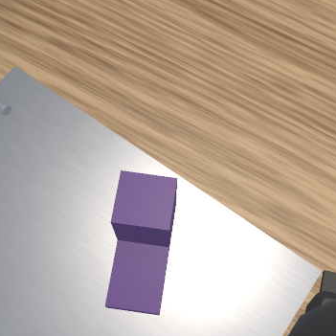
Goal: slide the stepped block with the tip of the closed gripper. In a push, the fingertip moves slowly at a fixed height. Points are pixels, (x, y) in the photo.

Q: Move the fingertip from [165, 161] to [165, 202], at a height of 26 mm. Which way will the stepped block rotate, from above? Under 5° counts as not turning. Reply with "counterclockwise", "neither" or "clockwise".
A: clockwise
